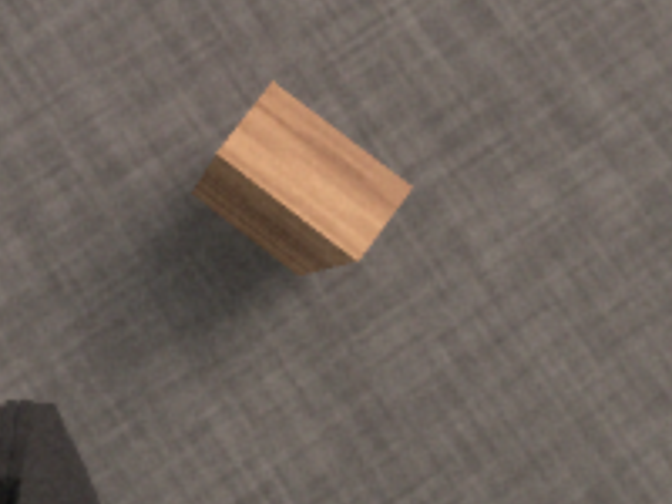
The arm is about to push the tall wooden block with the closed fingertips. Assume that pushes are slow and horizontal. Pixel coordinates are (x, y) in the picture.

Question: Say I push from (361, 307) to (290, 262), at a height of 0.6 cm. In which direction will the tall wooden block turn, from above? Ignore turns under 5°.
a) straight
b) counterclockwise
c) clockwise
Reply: c
